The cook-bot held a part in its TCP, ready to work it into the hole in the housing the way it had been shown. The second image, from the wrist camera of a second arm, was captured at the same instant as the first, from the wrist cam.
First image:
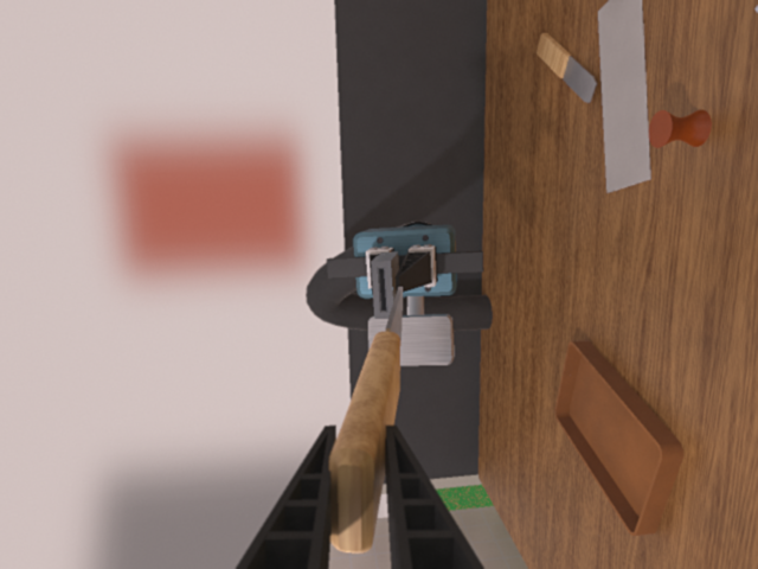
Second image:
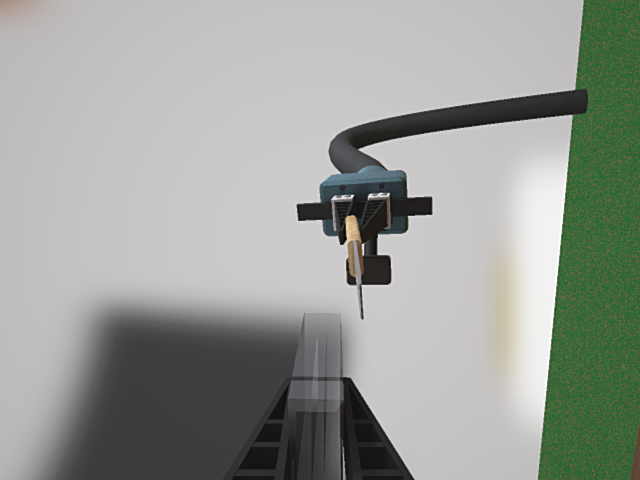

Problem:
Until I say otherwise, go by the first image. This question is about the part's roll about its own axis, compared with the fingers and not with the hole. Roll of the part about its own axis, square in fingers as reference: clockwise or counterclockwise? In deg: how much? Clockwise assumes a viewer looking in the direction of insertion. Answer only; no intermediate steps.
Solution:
0°
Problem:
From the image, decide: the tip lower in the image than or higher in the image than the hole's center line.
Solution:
higher
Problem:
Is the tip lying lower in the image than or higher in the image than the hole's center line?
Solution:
higher
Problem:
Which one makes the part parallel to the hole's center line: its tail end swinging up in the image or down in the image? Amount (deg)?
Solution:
4° up
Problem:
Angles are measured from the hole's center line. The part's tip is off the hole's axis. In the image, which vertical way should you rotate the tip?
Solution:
Down
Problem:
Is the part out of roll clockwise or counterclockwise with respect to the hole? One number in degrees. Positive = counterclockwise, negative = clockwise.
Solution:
-5
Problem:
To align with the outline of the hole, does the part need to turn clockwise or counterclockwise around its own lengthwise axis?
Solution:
counterclockwise
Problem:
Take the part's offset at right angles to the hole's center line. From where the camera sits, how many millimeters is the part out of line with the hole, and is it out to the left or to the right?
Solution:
15 mm, to the right
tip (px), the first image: (401, 308)
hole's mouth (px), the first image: (382, 290)
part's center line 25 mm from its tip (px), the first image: (396, 327)
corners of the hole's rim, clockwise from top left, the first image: (378, 268), (383, 268), (386, 311), (381, 311)
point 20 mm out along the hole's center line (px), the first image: (378, 297)
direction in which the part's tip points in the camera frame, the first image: [0.12, -0.24, 0.96]
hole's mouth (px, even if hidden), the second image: (322, 362)
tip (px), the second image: (361, 302)
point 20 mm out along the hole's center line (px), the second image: (324, 335)
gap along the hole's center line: 63 mm
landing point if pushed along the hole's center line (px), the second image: (373, 373)
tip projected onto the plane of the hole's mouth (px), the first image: (410, 283)
